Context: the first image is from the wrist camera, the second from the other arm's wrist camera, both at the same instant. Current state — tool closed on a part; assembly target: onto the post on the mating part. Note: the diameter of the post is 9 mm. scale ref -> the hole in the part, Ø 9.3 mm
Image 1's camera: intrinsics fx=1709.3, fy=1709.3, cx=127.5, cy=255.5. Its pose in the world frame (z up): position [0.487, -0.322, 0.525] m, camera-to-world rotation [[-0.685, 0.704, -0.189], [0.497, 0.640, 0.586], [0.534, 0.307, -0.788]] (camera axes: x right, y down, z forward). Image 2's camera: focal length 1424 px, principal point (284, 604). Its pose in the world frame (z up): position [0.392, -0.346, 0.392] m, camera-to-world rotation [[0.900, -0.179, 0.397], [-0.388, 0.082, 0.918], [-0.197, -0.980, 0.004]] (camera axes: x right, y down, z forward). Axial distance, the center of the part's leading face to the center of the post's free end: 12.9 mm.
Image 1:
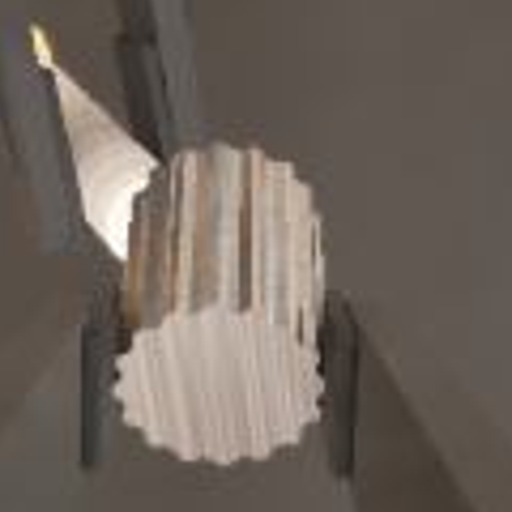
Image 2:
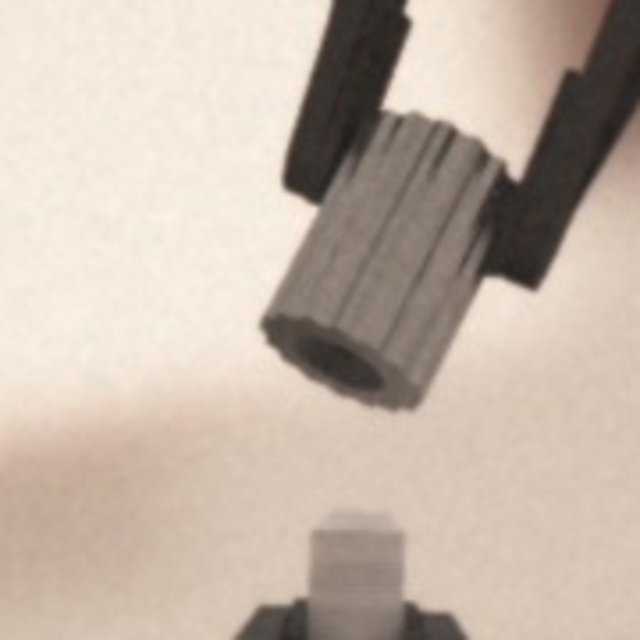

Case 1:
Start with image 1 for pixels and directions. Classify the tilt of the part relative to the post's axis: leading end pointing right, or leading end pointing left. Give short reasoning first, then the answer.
Leading end at (223, 222)
20 mm back along its center line: (219, 377)
If it were straight, that would be at (320, 313)
The difference has a component of 88.5 px left
At about 12.14 px/mm, that's 88.5 / 12.14 = 7.3 mm
Its back end leans asin(7.3 / 20) = 21° that way, so its leading end points right
=> right
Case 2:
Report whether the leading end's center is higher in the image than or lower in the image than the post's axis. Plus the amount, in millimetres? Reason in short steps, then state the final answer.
Leading end at (223, 222), post at (157, 228)
Gap along the axis ≈ 12.9 mm
Pushed straight on, it lands at (172, 173)
Its miss has a component of 52.4 px up in the image
Scale that way ≈ 9.98 px/mm
Offset = 52.4 / 9.98 = 5.3 mm
=> higher, 5.3 mm
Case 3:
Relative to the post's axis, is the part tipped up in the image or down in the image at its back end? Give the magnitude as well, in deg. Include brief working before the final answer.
Leading end at (223, 222)
20 mm back along its center line: (219, 377)
If it were straight, that would be at (320, 313)
The difference has a component of 62.5 px down in the image
At about 11.75 px/mm, that's 62.5 / 11.75 = 5.3 mm
Its back end leans asin(5.3 / 20) = 15° that way, so its leading end points up in the image
=> down, 15 degrees
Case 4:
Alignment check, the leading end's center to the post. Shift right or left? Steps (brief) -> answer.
Leading end at (223, 222), post at (157, 228)
Gap along the axis ≈ 12.9 mm
Pushed straight on, it lands at (172, 173)
Its miss has a component of 14.9 px right
Scale that way ≈ 10.12 px/mm
Offset = 14.9 / 10.12 = 1.5 mm
=> left
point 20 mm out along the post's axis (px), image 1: (237, 311)
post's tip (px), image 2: (359, 512)
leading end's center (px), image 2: (339, 364)
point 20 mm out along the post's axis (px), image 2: (367, 296)
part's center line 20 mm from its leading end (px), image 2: (434, 179)
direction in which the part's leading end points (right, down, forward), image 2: [-0.45, 0.88, -0.16]
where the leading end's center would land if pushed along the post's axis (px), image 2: (333, 508)
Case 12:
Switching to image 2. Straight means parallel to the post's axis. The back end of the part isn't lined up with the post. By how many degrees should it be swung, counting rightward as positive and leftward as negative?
-24°
